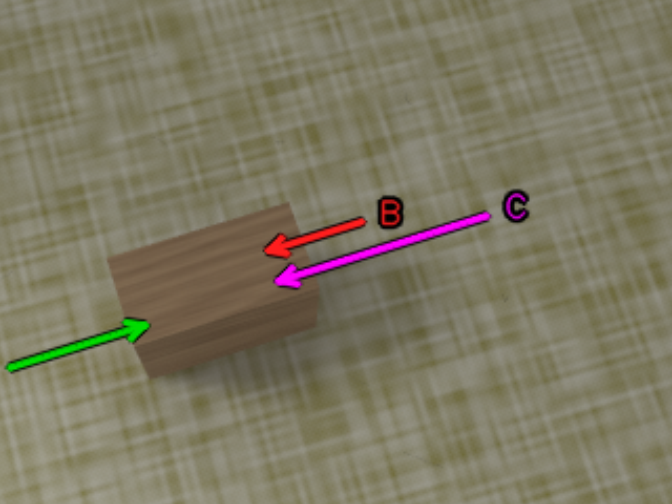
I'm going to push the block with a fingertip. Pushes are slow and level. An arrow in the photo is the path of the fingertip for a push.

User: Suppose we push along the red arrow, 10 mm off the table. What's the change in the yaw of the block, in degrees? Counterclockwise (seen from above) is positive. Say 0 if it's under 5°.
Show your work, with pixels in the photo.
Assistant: The push goes from (362, 221) to (268, 250).
In the photo, it goes mostly left.
The center of mass is at (216, 294). Projected to the push's height, it's at (218, 301).
The push's line passes above the center of mass.
Pushing left, above the center of mass, turns it counterclockwise.
Answer: 14
